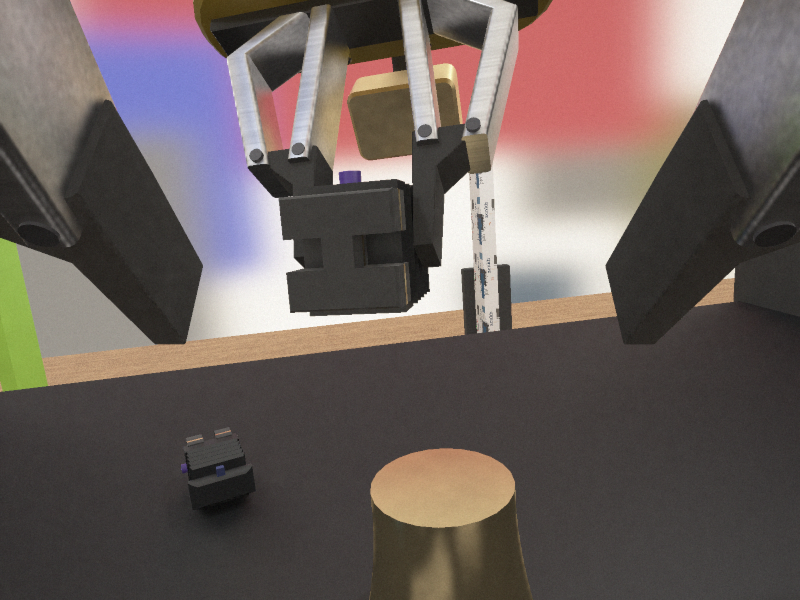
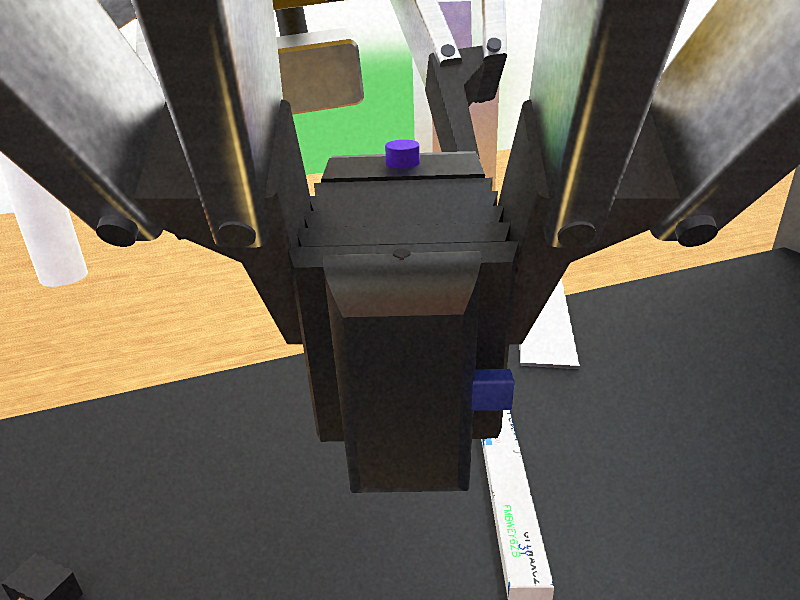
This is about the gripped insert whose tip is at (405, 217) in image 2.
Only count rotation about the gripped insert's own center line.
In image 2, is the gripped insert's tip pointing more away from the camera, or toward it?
Away
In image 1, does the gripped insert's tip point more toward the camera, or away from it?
Toward
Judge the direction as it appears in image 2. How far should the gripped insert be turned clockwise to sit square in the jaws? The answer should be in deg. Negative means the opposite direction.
+2
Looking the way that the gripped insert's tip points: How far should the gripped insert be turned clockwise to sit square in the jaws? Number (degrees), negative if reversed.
+2
